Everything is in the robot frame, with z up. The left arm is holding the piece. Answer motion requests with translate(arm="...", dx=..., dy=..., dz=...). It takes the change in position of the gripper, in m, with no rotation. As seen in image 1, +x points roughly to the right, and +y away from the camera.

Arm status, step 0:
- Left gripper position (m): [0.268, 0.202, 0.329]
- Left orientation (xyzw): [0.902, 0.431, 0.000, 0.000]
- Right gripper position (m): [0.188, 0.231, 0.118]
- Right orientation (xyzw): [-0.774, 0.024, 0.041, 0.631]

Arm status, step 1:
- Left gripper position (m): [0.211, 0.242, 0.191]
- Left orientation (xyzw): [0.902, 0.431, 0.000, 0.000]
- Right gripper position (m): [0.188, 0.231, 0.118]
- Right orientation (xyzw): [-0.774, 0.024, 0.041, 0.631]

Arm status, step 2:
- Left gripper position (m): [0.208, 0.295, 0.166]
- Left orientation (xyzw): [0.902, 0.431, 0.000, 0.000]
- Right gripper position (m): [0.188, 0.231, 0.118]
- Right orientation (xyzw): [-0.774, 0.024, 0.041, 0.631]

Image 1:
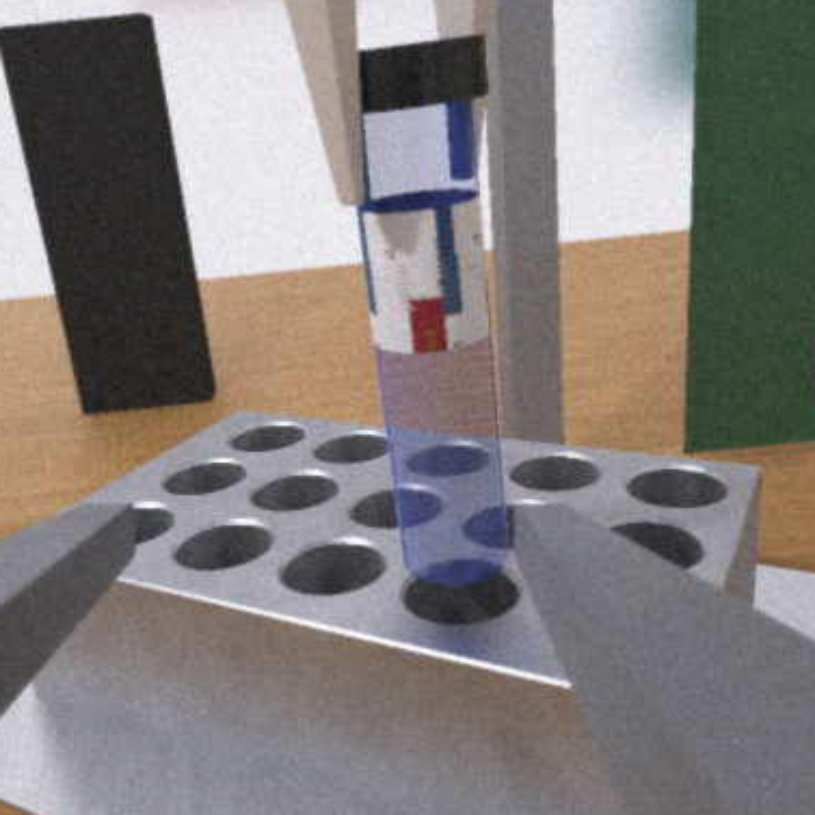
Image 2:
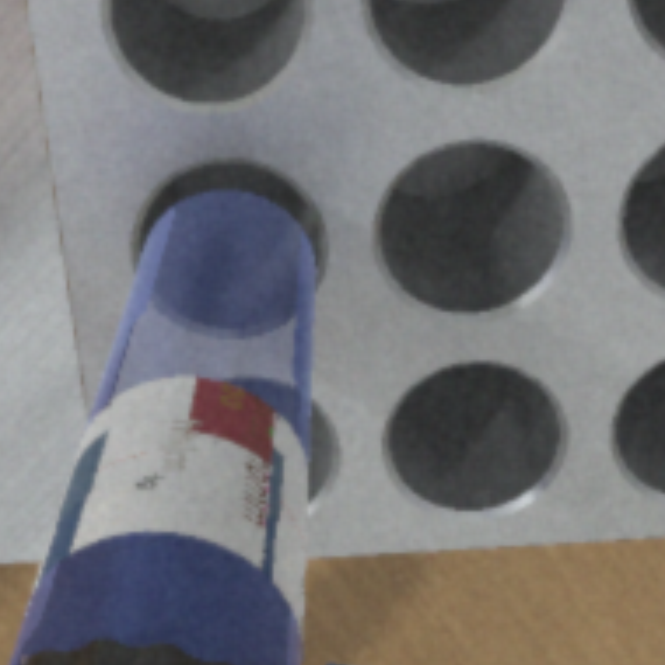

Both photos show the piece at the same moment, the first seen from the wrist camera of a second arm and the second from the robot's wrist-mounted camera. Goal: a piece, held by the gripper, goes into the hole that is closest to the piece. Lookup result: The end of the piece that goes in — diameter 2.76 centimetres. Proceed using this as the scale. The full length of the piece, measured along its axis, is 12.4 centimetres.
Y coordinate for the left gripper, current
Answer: 0.295
